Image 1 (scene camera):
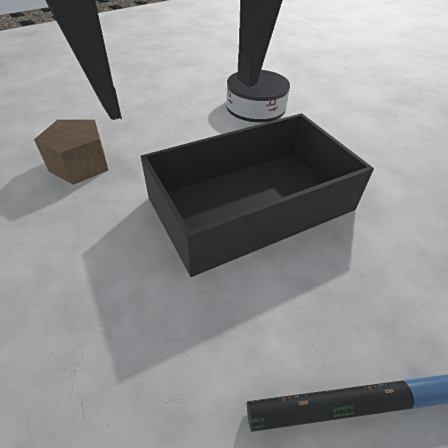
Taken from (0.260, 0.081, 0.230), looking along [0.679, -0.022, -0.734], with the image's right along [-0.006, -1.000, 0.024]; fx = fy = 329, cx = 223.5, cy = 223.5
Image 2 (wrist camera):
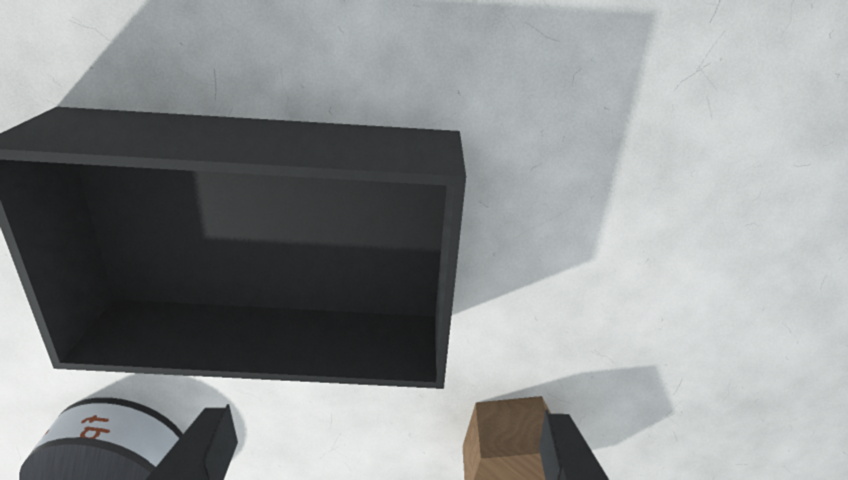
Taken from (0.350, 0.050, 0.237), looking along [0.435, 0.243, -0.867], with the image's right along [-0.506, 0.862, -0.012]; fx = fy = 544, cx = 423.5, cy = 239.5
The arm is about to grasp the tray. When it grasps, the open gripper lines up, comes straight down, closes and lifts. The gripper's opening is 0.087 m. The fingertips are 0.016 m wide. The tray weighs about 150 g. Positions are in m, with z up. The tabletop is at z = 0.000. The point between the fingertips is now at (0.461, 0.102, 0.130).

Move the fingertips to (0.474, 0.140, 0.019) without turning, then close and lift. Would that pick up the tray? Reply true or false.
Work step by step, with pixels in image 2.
Open fingertips: (370, 287) and (549, 290)
Their height above the table: 0.019 m
Way in: clear.
The fingers overlap it by 0.033 m from their tips.
Width at the pads: 0.003 m
Once gripped, the pads press on it head-on.
Weight: about 150 g
Center of mass: (259, 242), 0.090 m horizontally from the middle of where it's gripped
The pads can hold that.
Answer: true
